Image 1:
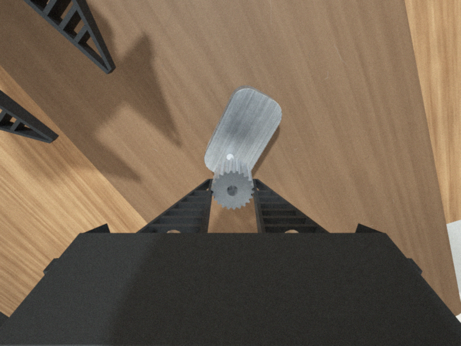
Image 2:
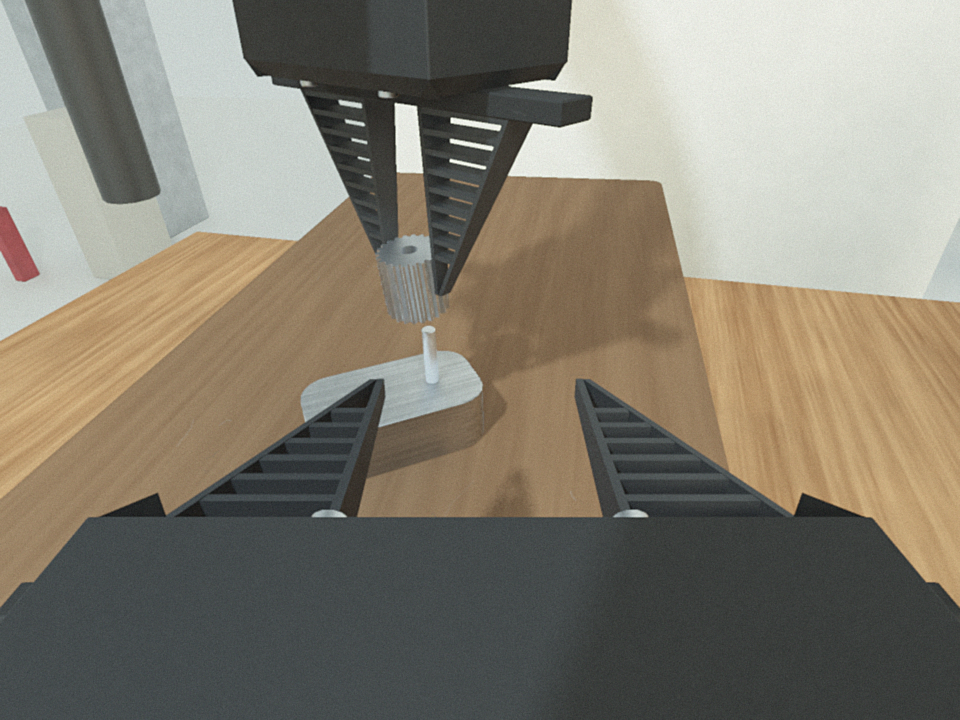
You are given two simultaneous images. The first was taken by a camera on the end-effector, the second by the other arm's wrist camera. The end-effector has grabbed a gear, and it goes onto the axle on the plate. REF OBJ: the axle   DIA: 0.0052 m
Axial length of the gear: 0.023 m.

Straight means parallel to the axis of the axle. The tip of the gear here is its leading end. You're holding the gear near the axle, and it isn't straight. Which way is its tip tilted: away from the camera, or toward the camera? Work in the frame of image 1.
away
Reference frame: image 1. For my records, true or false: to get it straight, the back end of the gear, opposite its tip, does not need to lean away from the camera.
False
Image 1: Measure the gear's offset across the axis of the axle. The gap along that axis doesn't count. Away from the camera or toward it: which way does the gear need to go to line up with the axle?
away
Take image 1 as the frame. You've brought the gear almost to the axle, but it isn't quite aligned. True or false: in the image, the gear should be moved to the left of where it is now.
True
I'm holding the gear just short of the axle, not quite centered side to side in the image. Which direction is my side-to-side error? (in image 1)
Rightward.
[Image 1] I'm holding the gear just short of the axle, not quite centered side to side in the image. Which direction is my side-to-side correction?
Leftward.
